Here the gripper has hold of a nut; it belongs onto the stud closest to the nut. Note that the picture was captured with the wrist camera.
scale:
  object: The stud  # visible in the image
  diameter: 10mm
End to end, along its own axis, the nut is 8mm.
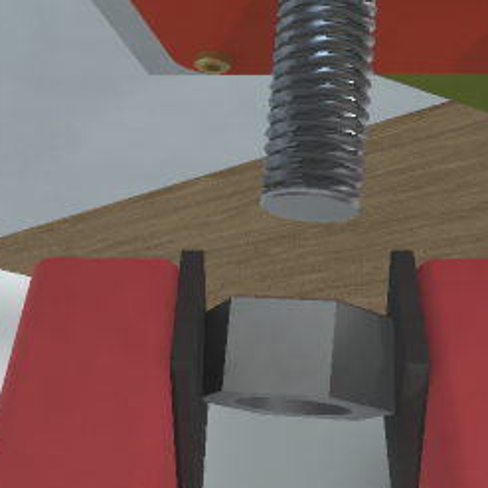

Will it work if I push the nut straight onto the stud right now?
Yes. It's lined up and straight, so push it straight on.

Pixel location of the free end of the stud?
(310, 209)

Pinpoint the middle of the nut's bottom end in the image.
(300, 314)

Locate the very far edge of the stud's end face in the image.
(309, 222)

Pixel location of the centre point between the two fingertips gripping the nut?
(295, 320)

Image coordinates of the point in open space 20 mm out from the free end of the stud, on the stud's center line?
(292, 421)

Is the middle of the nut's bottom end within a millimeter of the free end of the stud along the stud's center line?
no

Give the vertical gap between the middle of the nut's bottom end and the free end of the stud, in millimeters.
10 mm

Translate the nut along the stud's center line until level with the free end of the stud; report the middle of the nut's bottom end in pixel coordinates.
(309, 209)

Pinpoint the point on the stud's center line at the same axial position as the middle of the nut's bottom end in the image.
(301, 314)
